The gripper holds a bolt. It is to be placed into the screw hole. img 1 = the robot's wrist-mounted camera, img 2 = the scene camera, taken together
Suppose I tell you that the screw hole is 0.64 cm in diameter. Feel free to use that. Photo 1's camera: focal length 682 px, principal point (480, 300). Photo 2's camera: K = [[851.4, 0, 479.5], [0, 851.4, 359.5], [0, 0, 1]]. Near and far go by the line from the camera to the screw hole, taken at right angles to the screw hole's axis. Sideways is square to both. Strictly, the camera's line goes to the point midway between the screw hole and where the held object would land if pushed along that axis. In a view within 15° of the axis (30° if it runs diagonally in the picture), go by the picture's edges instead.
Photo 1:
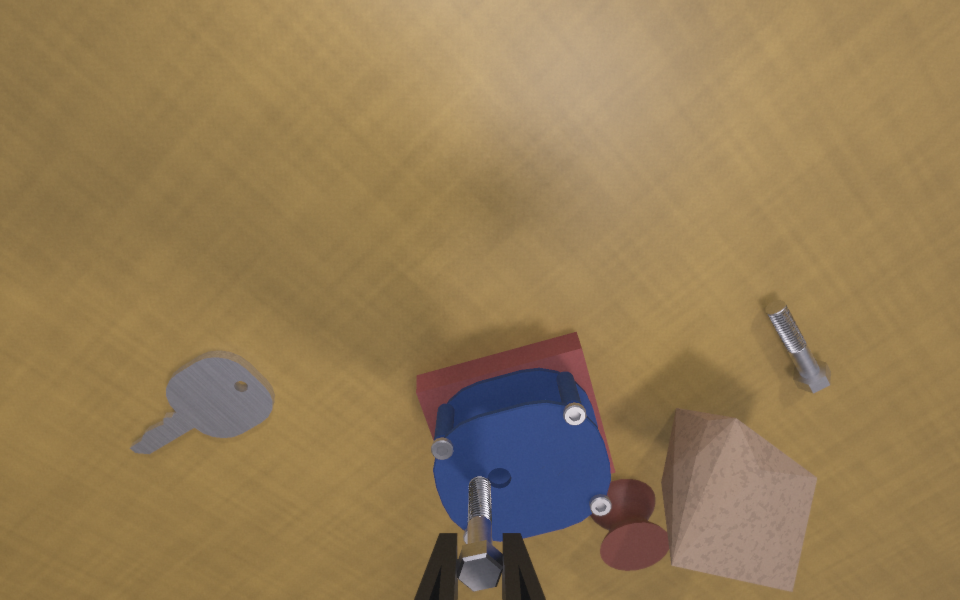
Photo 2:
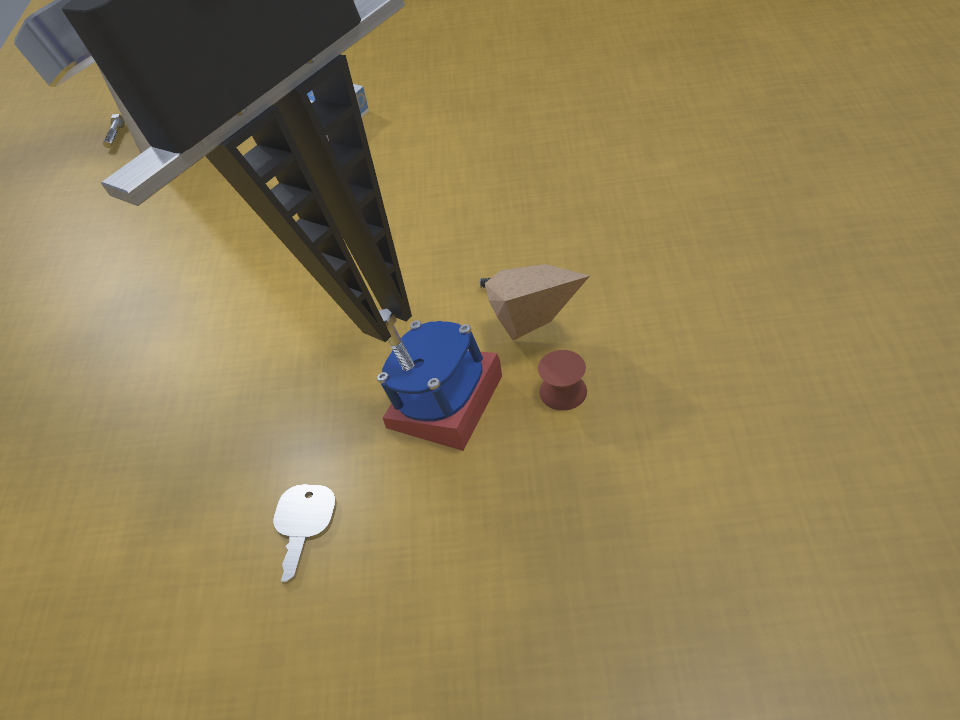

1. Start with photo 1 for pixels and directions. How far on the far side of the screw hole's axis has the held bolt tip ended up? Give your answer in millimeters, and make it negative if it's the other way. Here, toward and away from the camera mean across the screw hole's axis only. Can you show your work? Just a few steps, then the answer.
Photo 1: tip at (479, 485), screw hole at (499, 478)
Photo 2: tip at (408, 366), screw hole at (417, 363)
Let g be the gap along the axis, d the offset away from photo 1's camera, and s the offset to the right in photo 1
s ≈ -5.3 mm
In photo 1 it looks 1.6 mm out along the axis: 0.55 g + 0.83 d + 0.02 s = 1.6
In photo 2 it looks 0.6 mm out along the axis: 0.77 g - 0.56 d + 0.31 s = 0.6
Solving: g = 3.0 mm, d = 0.1 mm
Answer: 0.1
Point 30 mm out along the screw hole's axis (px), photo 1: (503, 554)
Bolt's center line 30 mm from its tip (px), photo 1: (479, 563)
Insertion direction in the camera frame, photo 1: [0.00, -0.32, 0.95]
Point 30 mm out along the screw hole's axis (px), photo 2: (394, 318)
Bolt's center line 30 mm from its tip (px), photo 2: (384, 321)
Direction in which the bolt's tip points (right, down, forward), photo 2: [0.30, 0.69, 0.66]
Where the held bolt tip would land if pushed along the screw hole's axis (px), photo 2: (410, 370)
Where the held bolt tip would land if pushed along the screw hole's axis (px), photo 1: (479, 478)
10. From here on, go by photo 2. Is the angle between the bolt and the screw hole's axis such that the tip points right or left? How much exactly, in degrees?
0°
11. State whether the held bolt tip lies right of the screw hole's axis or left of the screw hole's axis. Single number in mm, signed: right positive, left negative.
-4.6
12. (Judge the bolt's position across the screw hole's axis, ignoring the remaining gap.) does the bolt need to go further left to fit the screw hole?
no
